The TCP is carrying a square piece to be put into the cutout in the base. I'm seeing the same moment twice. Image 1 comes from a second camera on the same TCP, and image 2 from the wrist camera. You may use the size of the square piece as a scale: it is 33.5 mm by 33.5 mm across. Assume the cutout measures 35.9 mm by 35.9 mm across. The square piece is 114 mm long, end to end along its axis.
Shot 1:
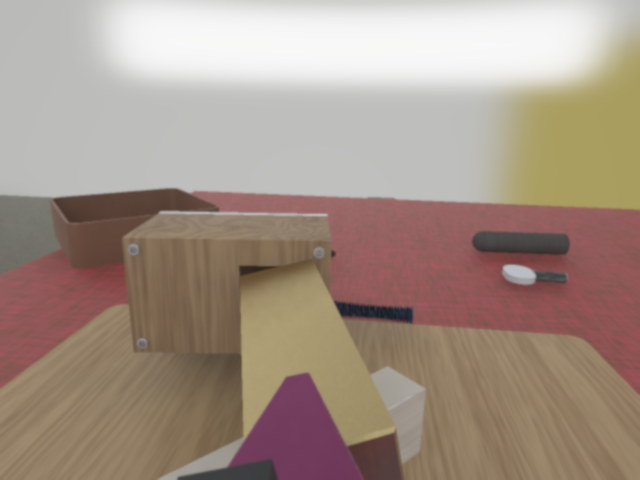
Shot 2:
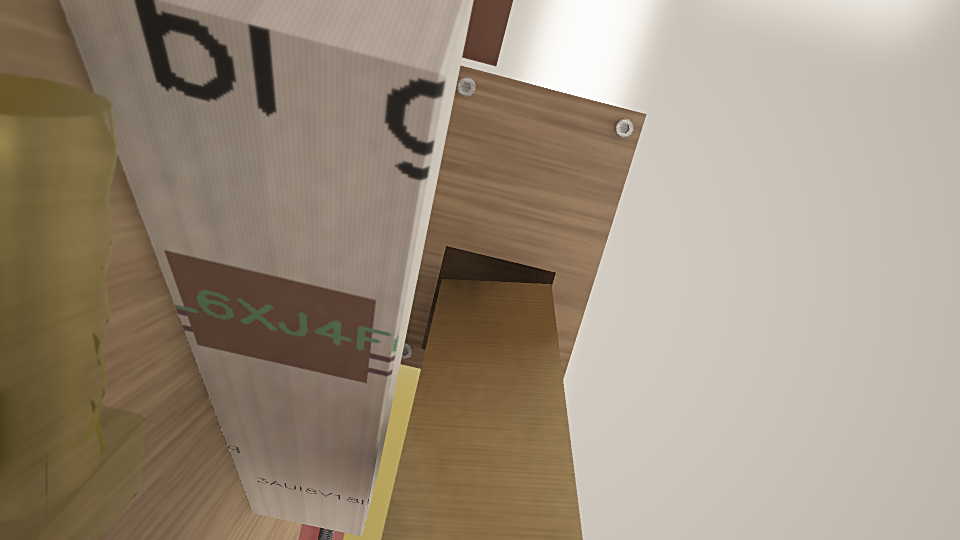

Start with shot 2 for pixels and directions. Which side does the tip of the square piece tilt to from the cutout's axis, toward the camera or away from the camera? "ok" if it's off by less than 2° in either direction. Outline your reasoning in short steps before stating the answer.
If it were straight, the square piece would be seen about 21° from end-on
It's seen about 30° from end-on
Its rear end leans 30 - 21 = 9° away from the camera, so its tip points toward the camera
Answer: toward

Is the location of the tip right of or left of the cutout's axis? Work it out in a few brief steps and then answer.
Tip at (494, 327), cutout at (487, 311)
Gap along the axis ≈ 4.6 mm
Pushed straight in, it lands at (494, 322)
Its miss has a component of 6.3 px right
Scale that way ≈ 3.08 px/mm
Offset = 6.3 / 3.08 = 2.0 mm
Answer: right

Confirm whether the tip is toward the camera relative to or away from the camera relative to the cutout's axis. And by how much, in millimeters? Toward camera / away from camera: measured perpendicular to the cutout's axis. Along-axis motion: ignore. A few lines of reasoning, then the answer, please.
Shot 2: tip at (494, 327), cutout at (487, 311)
Shot 1: tip at (283, 299), cutout at (277, 301)
Let g be the gap along the axis, d the offset away from shot 2's camera, and s the offset to the right in shot 2
s ≈ 2.0 mm
In shot 2 it looks 5.3 mm out along the axis: 0.34 g + 0.94 d - 0.01 s = 5.3
In shot 1 it looks -1.4 mm out along the axis: 0.42 g - 0.4 d - 0.82 s = -1.4
Solving: g = 4.4 mm, d = 4.1 mm
Answer: 4.1 mm away

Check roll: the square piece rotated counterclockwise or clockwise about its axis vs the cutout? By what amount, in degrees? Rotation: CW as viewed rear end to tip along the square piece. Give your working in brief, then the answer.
Across its tip, its midline runs from (444, 325) to (544, 330)
Matched to the cutout, that would run from (445, 316) to (542, 339)
So it's rolled about 12° counterclockwise
Answer: 12° counterclockwise

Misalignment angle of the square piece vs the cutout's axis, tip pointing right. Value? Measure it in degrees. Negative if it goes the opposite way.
3

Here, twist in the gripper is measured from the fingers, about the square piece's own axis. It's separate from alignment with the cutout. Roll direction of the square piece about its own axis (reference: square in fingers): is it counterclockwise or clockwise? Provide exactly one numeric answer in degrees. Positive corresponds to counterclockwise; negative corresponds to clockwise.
-2
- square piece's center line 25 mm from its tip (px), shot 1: (289, 324)
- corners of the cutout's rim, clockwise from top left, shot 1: (239, 265), (315, 266), (314, 335), (241, 334)
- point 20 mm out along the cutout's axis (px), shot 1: (274, 320)
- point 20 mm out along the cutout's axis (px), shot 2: (488, 334)
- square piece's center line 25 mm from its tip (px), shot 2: (492, 372)
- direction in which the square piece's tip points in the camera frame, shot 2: [0.05, -0.42, 0.91]
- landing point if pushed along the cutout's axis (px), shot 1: (284, 295)
